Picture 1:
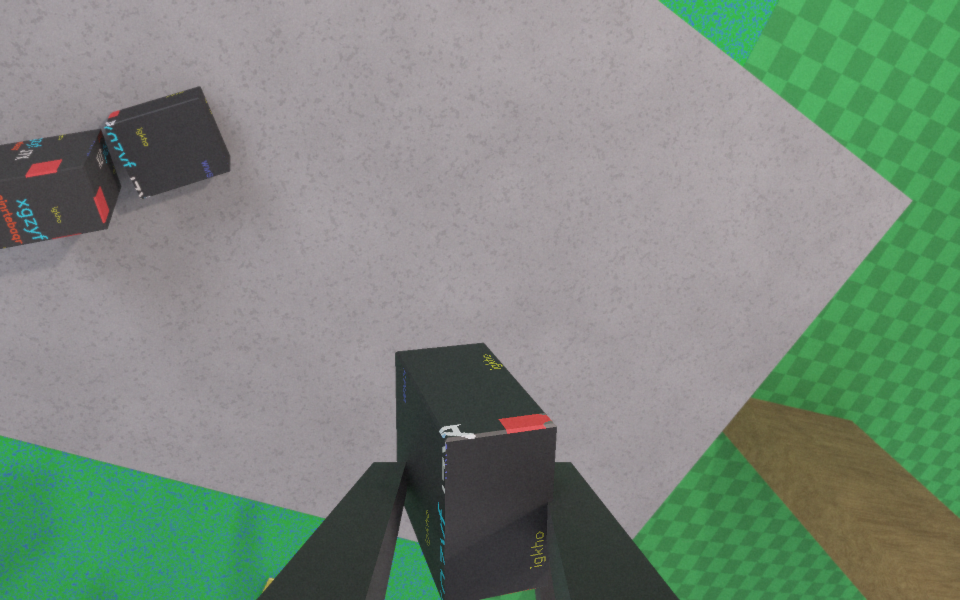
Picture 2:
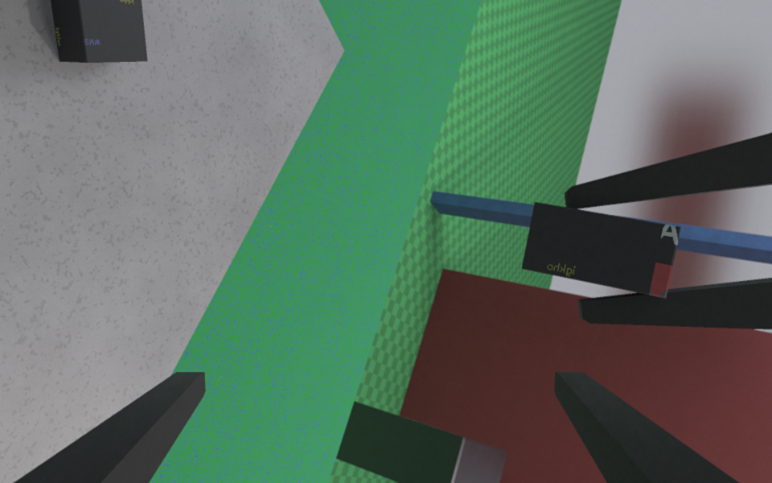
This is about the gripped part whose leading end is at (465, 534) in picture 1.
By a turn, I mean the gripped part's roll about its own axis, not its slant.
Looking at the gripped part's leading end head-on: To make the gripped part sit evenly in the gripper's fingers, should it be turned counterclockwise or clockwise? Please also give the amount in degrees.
counterclockwise, 18°

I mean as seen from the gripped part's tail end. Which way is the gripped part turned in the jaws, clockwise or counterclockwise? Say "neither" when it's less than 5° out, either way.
counterclockwise

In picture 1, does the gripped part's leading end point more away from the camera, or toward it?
away

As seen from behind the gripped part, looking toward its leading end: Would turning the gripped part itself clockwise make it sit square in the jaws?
yes
